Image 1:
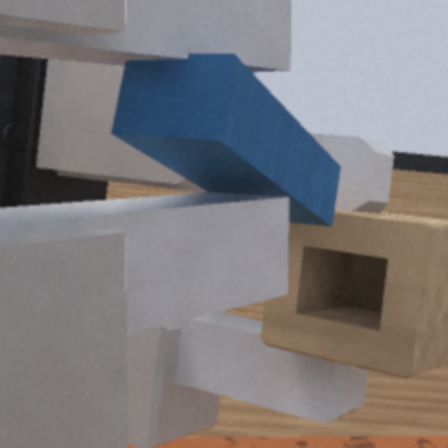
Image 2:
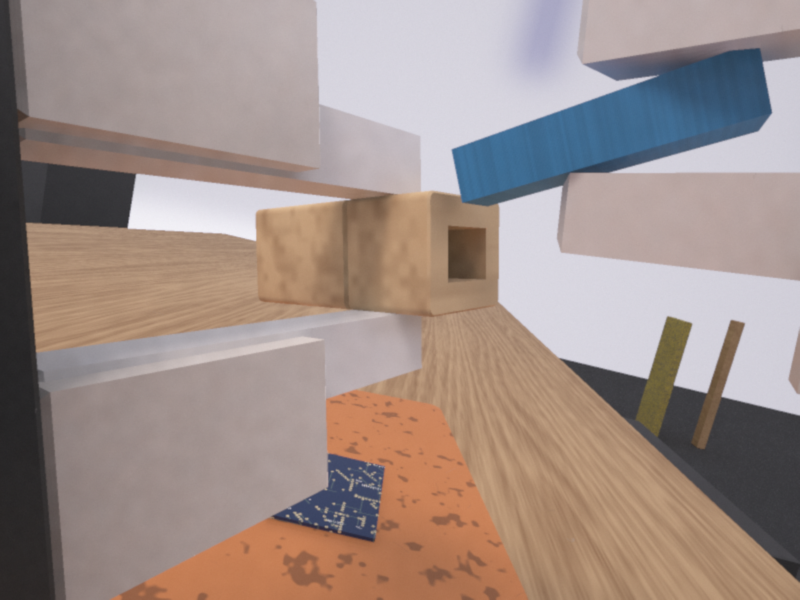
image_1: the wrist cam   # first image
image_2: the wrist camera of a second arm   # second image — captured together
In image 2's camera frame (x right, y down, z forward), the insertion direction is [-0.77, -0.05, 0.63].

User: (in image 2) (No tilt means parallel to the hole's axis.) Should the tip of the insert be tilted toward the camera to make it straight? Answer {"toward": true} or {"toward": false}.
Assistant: {"toward": false}
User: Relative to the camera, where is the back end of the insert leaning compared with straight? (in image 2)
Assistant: Away from the camera
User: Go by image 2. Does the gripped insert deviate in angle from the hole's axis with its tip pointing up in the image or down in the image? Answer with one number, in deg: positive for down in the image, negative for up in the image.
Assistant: 10.8
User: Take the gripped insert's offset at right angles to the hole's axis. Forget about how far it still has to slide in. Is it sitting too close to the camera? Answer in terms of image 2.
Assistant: Yes
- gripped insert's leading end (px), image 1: x=296, y=193
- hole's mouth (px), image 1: x=340, y=287
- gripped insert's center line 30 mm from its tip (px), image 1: x=210, y=125
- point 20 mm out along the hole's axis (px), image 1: x=267, y=293
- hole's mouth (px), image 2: x=468, y=254
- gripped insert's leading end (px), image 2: x=470, y=179
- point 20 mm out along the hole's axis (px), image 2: x=576, y=253
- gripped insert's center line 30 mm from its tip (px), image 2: x=673, y=116
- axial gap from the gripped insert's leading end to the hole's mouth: 4 mm
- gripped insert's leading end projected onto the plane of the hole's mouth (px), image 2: x=448, y=182
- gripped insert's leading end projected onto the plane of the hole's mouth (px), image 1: x=310, y=194
